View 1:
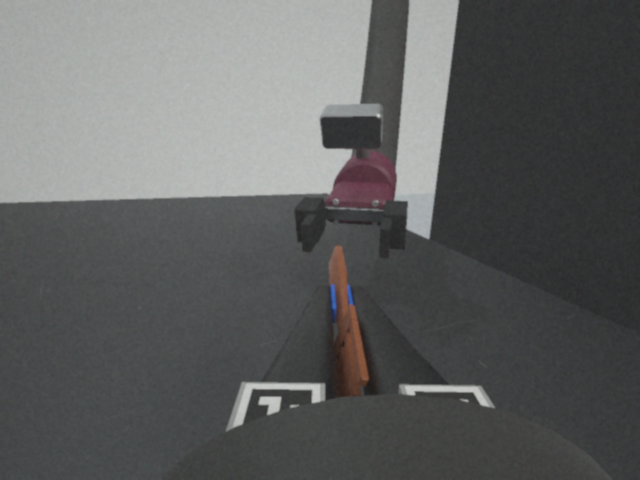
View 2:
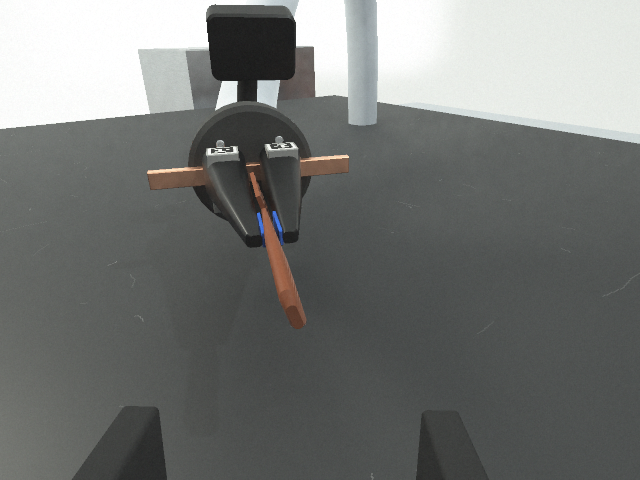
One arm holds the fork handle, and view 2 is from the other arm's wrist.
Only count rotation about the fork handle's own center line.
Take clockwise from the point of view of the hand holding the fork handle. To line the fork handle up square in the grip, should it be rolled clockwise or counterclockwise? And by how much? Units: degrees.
17° counterclockwise
